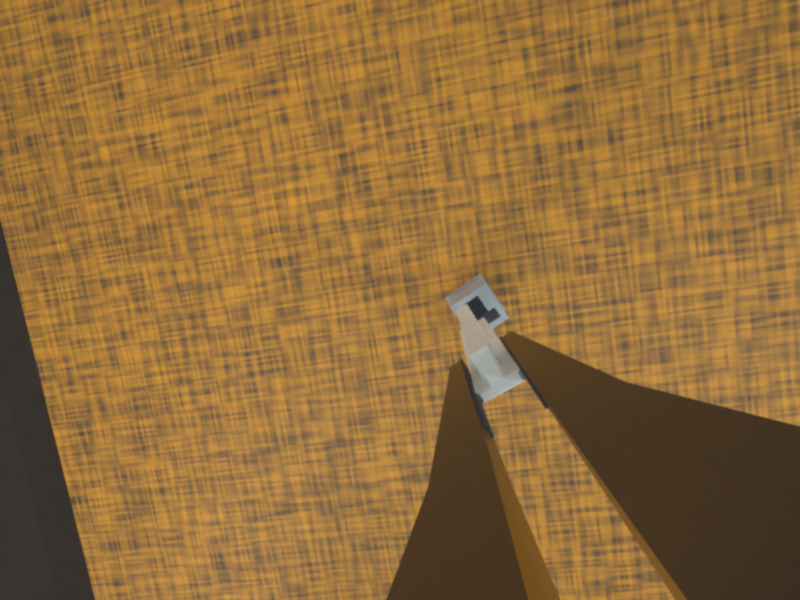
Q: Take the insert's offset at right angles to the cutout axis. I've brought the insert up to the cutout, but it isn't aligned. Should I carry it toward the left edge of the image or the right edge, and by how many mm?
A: The right edge, 6.1 mm
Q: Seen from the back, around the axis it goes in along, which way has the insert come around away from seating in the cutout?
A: Clockwise
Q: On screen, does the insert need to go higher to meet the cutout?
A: Yes
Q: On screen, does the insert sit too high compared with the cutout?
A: No
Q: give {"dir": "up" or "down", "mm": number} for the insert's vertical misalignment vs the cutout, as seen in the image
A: {"dir": "down", "mm": 1.9}
